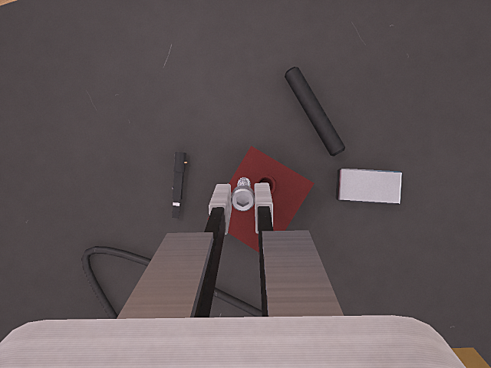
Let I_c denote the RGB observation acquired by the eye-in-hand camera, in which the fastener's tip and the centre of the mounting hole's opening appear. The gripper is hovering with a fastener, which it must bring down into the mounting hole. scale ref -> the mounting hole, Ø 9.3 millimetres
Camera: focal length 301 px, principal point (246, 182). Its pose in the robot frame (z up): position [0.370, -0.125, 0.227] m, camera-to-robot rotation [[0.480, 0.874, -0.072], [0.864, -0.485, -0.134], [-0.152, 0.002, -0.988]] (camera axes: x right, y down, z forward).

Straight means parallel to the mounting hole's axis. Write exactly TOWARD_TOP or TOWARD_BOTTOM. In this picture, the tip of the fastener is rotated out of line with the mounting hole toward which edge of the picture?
TOWARD_TOP

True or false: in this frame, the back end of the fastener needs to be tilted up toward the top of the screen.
True

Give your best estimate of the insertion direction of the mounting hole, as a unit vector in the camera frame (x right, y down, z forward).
[0.15, 0.00, 0.99]

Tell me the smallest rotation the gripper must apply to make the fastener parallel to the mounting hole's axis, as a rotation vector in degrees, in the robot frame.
[-1, -18, 0]

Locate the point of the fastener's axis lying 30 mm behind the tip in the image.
(242, 200)

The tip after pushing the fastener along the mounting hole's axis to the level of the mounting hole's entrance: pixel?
(248, 183)

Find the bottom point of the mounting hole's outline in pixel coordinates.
(265, 192)

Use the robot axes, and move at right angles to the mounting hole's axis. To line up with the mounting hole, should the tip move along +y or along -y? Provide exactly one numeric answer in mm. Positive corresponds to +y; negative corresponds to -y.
9.1

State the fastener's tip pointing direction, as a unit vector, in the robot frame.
[-0.31, 0.03, -0.95]

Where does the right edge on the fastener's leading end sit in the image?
(250, 183)

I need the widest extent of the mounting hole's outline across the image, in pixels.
14 px

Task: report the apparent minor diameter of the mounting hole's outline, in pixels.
14 px

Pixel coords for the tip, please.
(244, 183)

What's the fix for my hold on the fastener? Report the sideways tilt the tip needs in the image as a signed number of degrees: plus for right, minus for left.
7°

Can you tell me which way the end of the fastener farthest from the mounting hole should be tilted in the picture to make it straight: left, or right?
Left

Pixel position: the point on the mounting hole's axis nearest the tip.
(262, 185)

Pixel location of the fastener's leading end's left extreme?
(237, 183)

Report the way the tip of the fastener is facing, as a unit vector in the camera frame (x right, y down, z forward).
[0.02, -0.29, 0.96]

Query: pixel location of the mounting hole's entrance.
(265, 185)

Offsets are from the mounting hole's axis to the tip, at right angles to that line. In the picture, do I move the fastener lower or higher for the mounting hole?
Move it lower in the picture.
